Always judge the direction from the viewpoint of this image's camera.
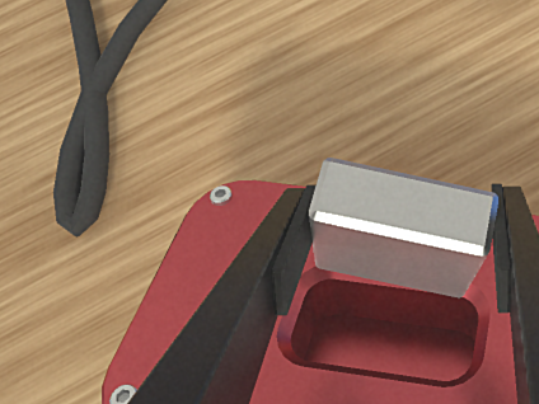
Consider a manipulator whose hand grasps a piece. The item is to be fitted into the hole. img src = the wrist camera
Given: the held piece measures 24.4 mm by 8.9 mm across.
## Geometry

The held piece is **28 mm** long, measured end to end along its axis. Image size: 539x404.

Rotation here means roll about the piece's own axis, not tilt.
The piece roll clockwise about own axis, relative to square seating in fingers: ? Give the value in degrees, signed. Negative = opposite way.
+11
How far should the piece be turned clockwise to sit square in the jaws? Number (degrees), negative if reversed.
-11
